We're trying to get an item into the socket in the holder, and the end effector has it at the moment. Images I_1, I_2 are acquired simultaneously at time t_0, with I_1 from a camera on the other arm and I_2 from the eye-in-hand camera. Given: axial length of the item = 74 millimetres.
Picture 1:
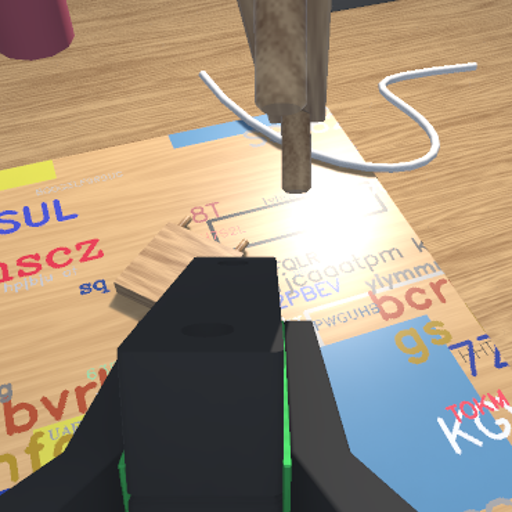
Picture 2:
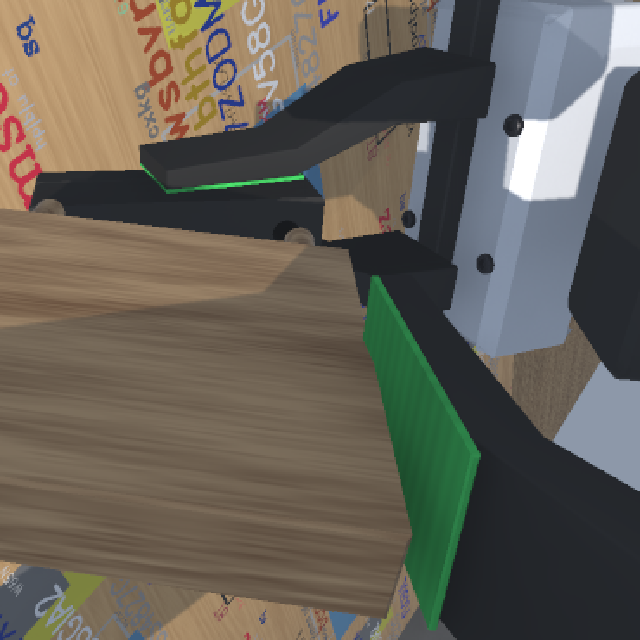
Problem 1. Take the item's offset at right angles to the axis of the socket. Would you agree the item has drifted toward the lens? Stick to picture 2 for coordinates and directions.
Yes

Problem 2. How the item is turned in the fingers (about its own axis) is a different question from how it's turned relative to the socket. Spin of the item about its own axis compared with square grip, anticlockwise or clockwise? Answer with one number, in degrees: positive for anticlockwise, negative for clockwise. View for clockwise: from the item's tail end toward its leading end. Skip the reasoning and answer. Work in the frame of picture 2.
-5

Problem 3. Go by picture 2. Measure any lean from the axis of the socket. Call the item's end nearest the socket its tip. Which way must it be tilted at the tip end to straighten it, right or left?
left

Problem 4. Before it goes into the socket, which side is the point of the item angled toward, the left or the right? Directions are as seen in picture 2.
It's angled toward the right.

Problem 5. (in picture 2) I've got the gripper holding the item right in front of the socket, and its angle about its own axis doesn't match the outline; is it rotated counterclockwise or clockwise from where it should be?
It's rotated 5° clockwise from where it should be.

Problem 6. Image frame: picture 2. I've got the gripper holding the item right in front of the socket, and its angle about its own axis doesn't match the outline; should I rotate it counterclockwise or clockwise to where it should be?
Rotate it 5° counterclockwise.

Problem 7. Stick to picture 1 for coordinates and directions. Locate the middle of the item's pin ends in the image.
(290, 162)

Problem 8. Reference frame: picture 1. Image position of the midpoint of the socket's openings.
(223, 287)

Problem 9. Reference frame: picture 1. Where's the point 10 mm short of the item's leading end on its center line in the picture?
(290, 86)

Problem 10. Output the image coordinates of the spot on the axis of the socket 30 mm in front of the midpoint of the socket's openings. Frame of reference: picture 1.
(218, 52)

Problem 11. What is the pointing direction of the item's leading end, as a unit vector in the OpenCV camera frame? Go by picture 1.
[0.01, 1.00, 0.06]

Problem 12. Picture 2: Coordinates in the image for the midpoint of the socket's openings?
(179, 237)

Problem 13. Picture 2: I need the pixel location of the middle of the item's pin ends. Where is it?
(173, 225)

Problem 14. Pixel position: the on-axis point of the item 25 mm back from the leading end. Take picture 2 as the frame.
(153, 287)

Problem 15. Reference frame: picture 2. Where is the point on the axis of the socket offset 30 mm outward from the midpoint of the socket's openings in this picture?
(196, 304)

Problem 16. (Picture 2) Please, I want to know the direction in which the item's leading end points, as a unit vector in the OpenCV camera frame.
[0.11, -0.45, 0.88]

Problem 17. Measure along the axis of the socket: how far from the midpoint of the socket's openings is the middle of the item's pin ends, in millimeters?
16.8 mm

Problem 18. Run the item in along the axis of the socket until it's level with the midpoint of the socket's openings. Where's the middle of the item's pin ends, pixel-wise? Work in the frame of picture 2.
(166, 194)

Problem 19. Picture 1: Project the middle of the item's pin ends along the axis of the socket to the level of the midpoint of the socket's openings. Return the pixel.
(289, 284)

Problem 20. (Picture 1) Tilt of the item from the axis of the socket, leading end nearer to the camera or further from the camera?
nearer
